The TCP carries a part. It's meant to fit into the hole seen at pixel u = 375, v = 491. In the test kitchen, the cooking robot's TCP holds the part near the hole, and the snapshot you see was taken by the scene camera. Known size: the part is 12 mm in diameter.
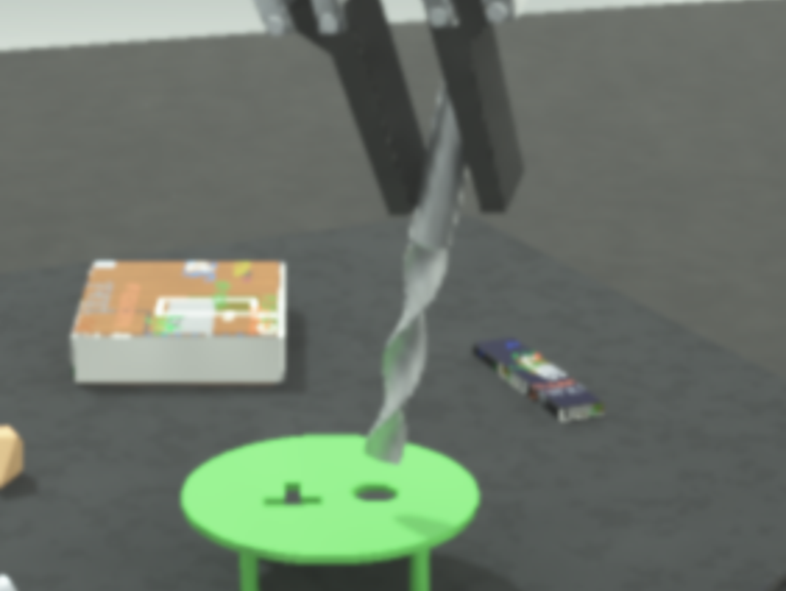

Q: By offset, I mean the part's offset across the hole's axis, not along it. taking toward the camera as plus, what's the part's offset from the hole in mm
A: +9.1 mm

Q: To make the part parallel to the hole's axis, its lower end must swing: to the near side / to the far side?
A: Near side

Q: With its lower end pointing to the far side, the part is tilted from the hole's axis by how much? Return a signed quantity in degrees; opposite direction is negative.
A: +4.7

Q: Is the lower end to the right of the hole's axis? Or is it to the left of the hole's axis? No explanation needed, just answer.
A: Right

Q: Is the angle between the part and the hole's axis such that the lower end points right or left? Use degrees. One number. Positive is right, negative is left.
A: -10.9

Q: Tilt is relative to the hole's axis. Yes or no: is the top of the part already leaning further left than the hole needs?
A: no
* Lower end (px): (382, 458)
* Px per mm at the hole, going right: 3.4
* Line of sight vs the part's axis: 62.9°
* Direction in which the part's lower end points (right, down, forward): [-0.22, 0.84, 0.49]
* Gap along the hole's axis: 14.8 mm
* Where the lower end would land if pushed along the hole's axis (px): (382, 504)
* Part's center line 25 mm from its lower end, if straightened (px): (382, 377)
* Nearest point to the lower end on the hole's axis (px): (375, 445)
